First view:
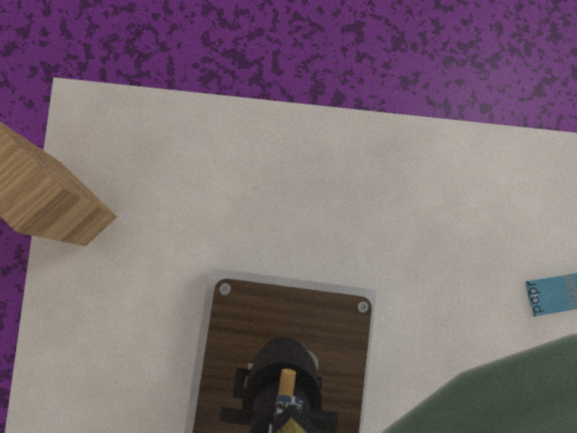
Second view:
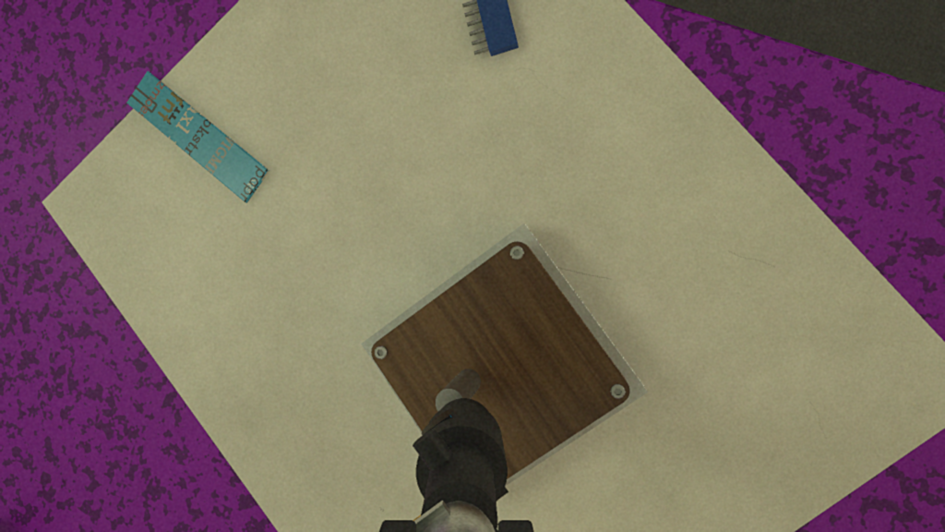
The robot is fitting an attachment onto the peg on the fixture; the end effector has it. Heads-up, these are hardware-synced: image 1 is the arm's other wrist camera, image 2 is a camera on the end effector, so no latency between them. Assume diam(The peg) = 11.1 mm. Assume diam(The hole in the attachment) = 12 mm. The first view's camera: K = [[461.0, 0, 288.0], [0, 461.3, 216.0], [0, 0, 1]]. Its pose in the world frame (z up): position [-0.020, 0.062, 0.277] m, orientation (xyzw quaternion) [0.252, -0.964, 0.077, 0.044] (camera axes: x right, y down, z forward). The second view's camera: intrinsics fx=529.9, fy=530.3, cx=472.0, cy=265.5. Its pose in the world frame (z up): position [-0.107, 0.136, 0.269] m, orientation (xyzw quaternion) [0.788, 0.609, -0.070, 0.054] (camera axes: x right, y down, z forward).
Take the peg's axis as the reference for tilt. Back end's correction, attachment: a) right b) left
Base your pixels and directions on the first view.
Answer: a
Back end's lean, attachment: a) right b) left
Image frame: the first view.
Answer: b
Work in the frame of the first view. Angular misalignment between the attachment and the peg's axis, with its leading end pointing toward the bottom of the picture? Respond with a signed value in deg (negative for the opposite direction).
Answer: -7
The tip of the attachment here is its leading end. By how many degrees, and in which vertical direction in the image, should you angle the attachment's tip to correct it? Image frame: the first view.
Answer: 7° down
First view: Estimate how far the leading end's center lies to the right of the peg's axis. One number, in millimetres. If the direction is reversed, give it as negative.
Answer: -10.1
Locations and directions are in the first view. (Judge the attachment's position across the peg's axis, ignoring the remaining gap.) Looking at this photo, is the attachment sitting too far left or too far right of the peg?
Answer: It's sitting too far left.
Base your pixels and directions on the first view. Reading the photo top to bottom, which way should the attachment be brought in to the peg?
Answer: Toward the bottom
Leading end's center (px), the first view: (283, 362)
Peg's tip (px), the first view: (305, 364)
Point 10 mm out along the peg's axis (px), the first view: (309, 368)
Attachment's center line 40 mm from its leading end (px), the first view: (282, 399)
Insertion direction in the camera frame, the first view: [-0.12, 0.13, 0.98]
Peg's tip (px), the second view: (449, 403)
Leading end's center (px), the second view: (463, 427)
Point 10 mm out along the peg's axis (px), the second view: (443, 410)
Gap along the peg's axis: 2.0 mm
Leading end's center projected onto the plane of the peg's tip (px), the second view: (465, 425)
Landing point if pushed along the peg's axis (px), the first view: (282, 361)
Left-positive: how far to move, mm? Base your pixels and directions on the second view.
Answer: 6.0 mm
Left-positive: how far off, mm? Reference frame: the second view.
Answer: -6.0 mm
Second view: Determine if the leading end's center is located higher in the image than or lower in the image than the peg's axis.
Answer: Lower
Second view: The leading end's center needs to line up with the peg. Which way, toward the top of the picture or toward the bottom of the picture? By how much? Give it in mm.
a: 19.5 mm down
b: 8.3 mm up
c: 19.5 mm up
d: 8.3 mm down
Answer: b
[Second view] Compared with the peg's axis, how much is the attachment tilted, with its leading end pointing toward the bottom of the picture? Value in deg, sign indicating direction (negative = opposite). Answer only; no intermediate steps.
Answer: 0
